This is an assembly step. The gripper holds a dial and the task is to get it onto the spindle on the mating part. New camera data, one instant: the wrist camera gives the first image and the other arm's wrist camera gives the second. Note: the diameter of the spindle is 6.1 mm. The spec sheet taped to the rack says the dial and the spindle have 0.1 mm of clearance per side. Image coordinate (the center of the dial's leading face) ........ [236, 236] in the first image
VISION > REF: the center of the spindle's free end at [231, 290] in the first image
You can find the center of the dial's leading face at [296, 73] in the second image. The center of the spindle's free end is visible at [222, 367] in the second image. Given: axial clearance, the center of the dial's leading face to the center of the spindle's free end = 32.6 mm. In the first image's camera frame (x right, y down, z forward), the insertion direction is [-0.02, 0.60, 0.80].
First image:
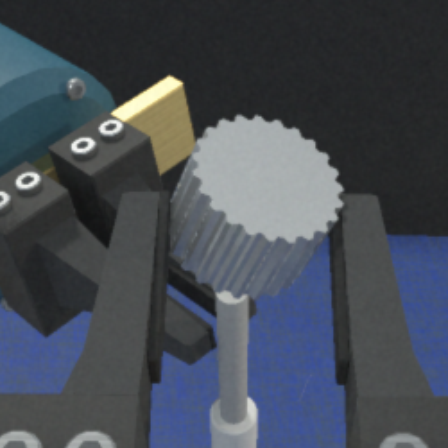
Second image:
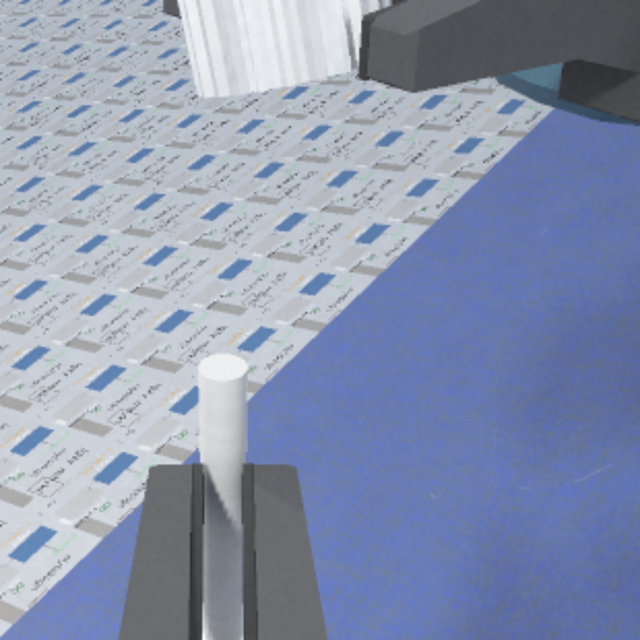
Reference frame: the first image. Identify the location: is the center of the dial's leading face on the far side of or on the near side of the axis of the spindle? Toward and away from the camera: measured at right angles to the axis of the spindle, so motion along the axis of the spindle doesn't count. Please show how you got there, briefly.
The first image: leading end at [236, 236], spindle at [231, 290]
The second image: leading end at [296, 73], spindle at [222, 367]
Let g be the gap along the axis, d the offset away from the first image's camera, and s the offset to the right in the first image
s ≈ 0.9 mm
In the first image it looks 8.3 mm out along the axis: 0.58 g + 0.81 d = 8.3
In the second image it looks 33.0 mm out along the axis: 0.84 g - 0.39 d + 0.37 s = 33.0
Solving: g = 32.8 mm, d = -13.2 mm
Final answer: Near side
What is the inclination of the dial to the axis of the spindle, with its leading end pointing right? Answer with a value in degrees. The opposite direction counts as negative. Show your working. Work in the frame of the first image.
Leading end at [236, 236]
10 mm back along its center line: [257, 197]
If it were straight, that would be at [236, 193]
The difference has a component of 21.4 px right
At about 6.8 px/mm, that's 21.4 / 6.8 = 3.1 mm
Its back end leans asin(3.1 / 10) = 18° that way, so its leading end points left
Final answer: -18
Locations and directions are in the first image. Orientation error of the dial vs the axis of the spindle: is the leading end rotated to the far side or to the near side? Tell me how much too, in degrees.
Far side, 2°
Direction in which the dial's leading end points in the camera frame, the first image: [-0.33, 0.54, 0.77]
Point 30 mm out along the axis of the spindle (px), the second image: [222, 131]
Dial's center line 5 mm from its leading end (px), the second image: [288, 26]
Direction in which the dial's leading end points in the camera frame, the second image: [0.21, 0.88, 0.43]
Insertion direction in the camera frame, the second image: [0.00, 0.76, 0.64]
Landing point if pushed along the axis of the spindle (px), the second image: [286, 324]
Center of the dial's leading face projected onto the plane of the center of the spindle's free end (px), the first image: [237, 349]
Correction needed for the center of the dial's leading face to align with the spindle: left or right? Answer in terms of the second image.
Left
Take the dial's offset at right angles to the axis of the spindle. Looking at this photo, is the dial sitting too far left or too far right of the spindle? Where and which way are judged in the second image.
It's sitting too far right.
